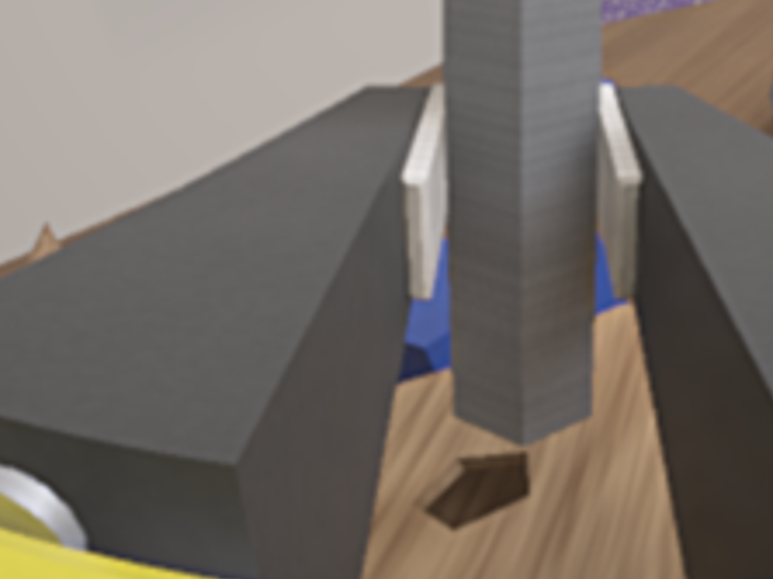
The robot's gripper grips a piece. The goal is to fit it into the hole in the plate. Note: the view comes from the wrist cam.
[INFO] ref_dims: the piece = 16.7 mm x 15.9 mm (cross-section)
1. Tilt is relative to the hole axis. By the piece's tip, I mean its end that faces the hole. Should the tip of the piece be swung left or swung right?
It should be swung right.

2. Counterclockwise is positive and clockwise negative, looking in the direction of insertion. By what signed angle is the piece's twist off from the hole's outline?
+15°

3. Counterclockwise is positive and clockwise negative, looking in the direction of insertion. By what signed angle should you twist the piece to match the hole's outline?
-15°

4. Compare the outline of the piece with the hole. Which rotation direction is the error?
Counterclockwise

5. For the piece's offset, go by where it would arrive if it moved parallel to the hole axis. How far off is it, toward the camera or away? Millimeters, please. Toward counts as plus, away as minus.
+4.6 mm

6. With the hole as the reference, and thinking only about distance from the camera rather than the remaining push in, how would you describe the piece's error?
Closer to the camera than the target

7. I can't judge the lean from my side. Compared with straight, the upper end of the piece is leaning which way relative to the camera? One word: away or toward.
toward

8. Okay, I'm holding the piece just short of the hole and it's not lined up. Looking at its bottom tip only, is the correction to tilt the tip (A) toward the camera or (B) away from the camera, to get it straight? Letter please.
A

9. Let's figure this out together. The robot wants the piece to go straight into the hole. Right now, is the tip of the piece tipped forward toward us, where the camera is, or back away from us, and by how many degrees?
Back away from us, 10 degrees.

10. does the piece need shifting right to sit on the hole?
no
